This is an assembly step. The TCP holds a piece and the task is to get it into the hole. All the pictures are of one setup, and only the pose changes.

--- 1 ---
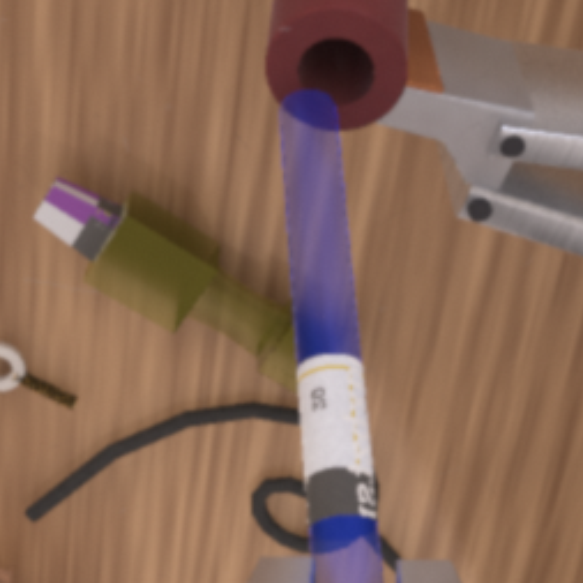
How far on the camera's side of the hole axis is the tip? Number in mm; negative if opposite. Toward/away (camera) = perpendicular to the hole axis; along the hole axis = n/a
-4.5

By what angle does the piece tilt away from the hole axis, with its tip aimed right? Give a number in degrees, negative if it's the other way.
-7

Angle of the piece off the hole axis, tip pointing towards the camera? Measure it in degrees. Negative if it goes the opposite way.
16
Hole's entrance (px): (336, 72)
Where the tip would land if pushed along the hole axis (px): (308, 96)
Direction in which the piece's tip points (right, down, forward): [-0.09, -0.89, 0.45]

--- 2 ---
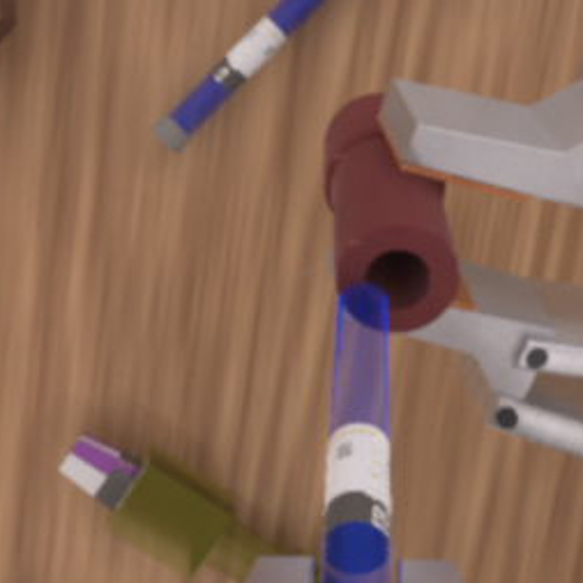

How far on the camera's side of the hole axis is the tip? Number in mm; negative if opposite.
-3.5

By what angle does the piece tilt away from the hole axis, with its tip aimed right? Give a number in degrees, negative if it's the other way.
3
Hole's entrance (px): (397, 280)
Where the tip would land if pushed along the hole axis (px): (362, 302)
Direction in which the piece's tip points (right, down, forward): [0.01, -0.53, 0.85]

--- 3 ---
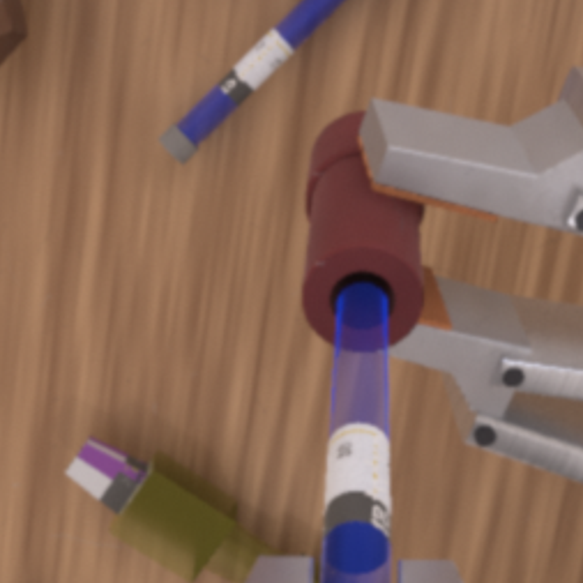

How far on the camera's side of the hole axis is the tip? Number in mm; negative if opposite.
0.0

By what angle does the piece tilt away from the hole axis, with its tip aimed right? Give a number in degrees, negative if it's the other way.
0

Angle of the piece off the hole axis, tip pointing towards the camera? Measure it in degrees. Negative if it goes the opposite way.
0
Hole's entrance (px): (362, 300)
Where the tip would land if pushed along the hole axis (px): (362, 300)
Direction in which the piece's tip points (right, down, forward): [0.01, -0.53, 0.85]

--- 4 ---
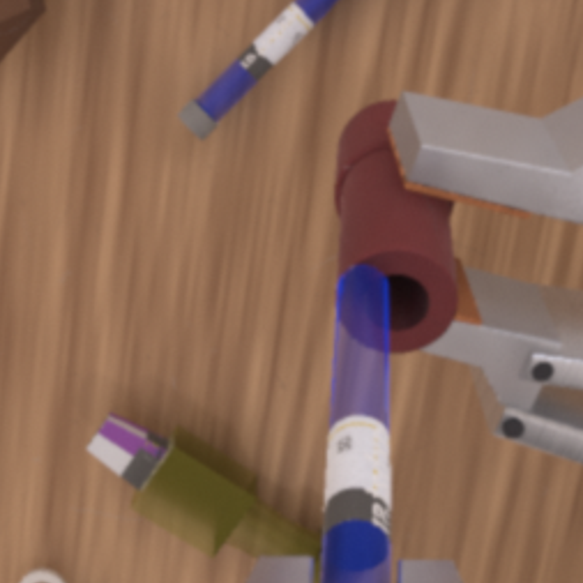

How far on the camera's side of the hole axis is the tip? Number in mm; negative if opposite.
3.6

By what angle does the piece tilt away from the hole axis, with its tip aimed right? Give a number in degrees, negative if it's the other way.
0

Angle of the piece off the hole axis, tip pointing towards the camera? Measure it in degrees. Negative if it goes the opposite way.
0
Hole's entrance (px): (396, 303)
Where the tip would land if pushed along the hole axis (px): (363, 284)
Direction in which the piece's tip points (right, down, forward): [0.01, -0.57, 0.82]

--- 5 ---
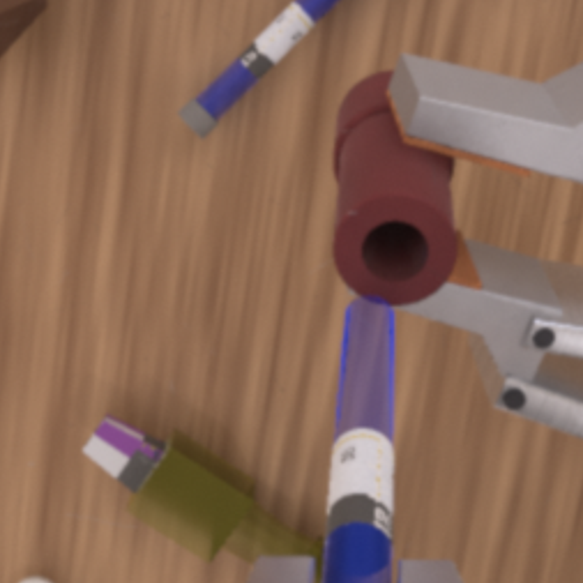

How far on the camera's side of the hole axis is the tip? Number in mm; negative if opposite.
-11.1

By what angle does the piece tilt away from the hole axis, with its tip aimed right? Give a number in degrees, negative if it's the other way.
1

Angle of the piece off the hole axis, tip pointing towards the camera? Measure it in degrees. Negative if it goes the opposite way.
-1
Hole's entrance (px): (395, 251)
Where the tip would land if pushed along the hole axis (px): (369, 310)
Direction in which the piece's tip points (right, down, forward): [0.02, -0.50, 0.86]

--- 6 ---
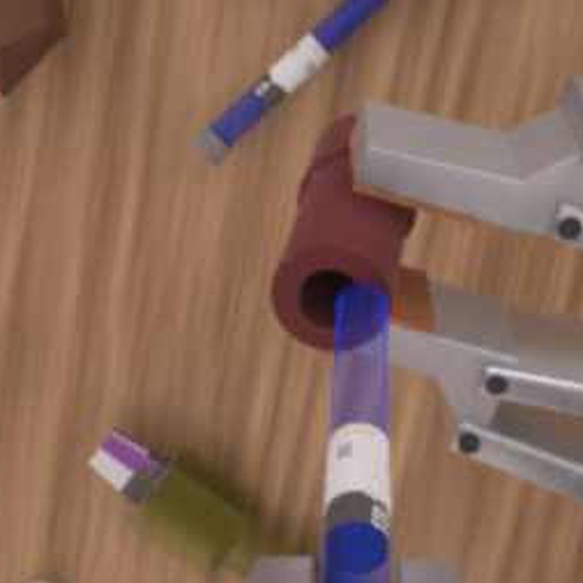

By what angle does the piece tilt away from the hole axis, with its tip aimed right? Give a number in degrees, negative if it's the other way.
-5
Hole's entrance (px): (330, 299)
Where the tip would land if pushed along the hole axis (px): (362, 301)
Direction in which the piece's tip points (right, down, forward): [0.01, -0.53, 0.85]

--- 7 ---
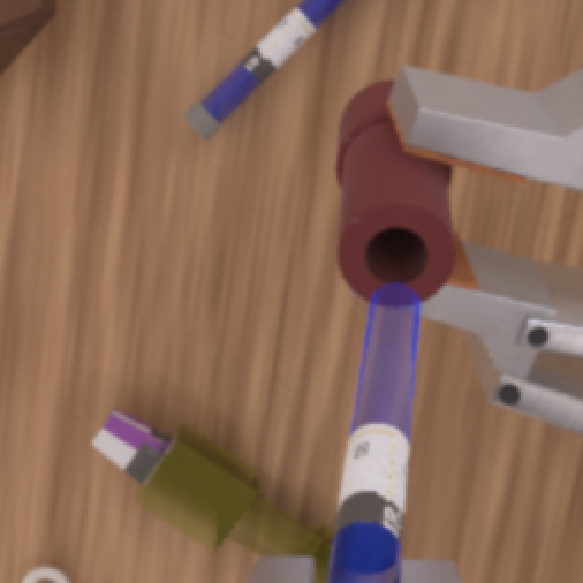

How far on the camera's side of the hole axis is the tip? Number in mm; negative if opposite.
-2.9

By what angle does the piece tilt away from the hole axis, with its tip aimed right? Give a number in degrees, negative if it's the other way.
4

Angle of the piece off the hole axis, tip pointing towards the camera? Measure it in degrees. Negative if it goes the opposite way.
0
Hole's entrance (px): (396, 256)
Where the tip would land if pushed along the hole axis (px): (395, 271)
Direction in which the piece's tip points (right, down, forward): [0.07, -0.53, 0.84]

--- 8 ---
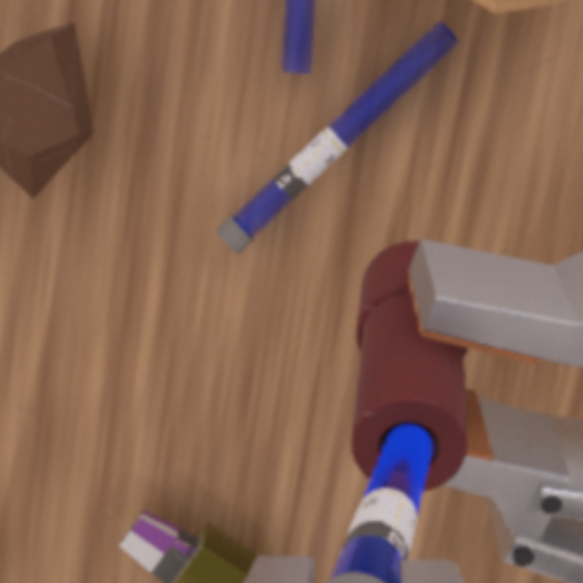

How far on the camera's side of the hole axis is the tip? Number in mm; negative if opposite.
2.1

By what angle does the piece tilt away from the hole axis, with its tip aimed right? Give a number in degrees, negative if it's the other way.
4

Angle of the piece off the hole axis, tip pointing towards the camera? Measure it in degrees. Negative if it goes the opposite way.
-21
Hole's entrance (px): (408, 447)
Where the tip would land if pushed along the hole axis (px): (409, 438)
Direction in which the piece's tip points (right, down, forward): [0.10, -0.19, 0.98]
